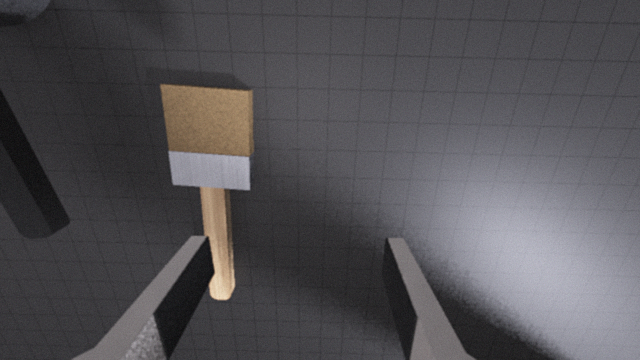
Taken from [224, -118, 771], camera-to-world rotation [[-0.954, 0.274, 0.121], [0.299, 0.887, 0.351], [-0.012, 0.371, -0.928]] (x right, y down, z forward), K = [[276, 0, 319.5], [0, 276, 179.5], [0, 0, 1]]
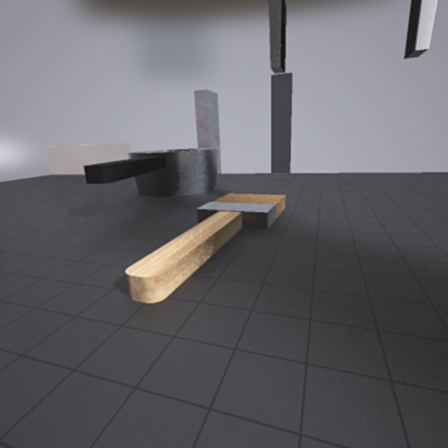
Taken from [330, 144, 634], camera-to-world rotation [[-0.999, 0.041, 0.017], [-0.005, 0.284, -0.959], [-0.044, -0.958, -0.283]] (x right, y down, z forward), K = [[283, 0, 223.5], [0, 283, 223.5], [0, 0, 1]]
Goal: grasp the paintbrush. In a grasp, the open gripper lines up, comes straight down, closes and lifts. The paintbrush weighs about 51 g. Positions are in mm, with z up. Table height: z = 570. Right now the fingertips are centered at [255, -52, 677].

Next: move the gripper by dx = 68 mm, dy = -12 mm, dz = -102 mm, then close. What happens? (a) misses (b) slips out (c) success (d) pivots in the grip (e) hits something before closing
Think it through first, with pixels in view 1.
Open fingertips: [175, 181] and [267, 182]
Their height above the table: 5 mm
Way in: clear.
The fingers overlap it by 8 mm from their tips.
Width at the pads: 57 mm
Once gripped, the pads press on it head-on.
Weight: about 51 g
Center of mass: [214, 180], 2 mm horizontally from the middle of where it's gripped
The pads can hold that.
Answer: c

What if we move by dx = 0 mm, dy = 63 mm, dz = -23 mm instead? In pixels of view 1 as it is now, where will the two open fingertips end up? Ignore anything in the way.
[275, 316] and [399, 318]

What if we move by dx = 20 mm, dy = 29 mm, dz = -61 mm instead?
[238, 238] and [344, 240]

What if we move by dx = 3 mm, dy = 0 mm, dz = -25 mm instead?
[226, 225] and [367, 226]

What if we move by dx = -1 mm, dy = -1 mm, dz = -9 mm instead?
[220, 239] and [379, 241]

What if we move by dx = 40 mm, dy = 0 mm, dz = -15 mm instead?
[148, 255] and [294, 257]

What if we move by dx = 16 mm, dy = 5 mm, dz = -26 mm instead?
[207, 238] and [344, 240]

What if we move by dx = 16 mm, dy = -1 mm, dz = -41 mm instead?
[212, 216] and [339, 217]
